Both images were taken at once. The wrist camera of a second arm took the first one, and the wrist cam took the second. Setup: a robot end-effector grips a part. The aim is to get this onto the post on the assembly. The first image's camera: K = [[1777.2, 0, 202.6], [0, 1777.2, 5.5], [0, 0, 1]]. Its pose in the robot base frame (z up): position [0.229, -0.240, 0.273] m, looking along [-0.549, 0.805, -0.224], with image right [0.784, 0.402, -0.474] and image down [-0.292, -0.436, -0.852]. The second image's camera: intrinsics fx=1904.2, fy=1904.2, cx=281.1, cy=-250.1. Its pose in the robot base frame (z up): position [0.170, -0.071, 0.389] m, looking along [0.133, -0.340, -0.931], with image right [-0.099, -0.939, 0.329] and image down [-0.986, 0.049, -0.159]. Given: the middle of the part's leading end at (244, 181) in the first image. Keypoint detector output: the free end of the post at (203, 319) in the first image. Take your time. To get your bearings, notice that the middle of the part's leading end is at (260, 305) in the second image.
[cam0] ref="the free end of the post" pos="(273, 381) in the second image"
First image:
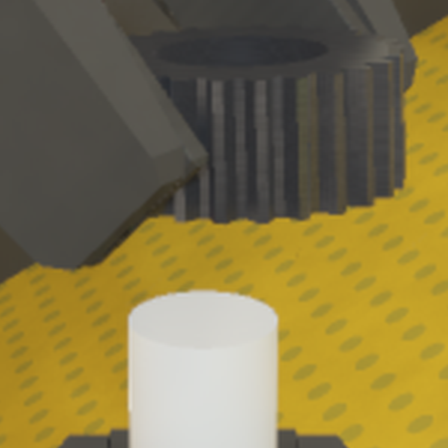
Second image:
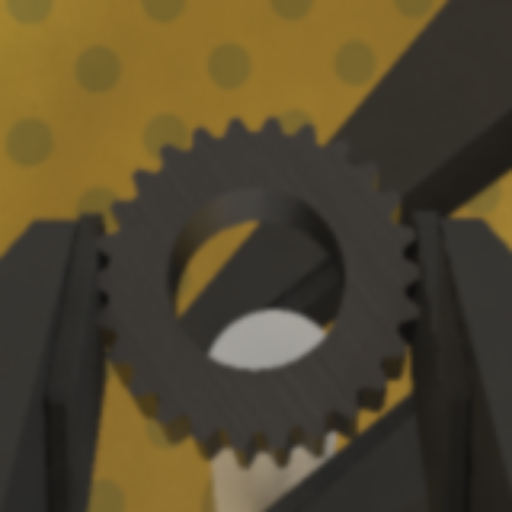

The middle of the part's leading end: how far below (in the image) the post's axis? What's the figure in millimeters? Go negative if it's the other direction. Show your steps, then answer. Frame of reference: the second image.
Leading end at (260, 305), post at (273, 381)
Gap along the axis ≈ 12.9 mm
Pushed straight on, it lands at (260, 343)
Its miss has a component of 37.9 px toward the top of the picture
Scale that way ≈ 10.95 px/mm
Offset = 37.9 / 10.95 = 3.5 mm
So: -3.5
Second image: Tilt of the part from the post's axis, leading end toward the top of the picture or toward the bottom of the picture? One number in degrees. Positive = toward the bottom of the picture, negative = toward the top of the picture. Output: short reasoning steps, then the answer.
Leading end at (260, 305)
10 mm back along its center line: (256, 279)
If it were straight, that would be at (260, 272)
The difference has a component of 7.4 px toward the bottom of the picture
At about 11.96 px/mm, that's 7.4 / 11.96 = 0.6 mm
Its rear end leans asin(0.6 / 10) = 3° that way, so its leading end points toward the top of the picture
So: -3
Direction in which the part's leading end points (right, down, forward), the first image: [0.03, 0.99, 0.15]
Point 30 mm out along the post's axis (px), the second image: (276, 290)
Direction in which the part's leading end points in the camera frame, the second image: [0.02, 0.47, 0.88]
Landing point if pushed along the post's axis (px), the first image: (243, 324)
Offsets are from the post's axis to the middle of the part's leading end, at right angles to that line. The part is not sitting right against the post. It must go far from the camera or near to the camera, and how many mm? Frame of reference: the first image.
Far from the camera, by 1.1 mm.
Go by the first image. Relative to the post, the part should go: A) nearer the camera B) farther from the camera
B
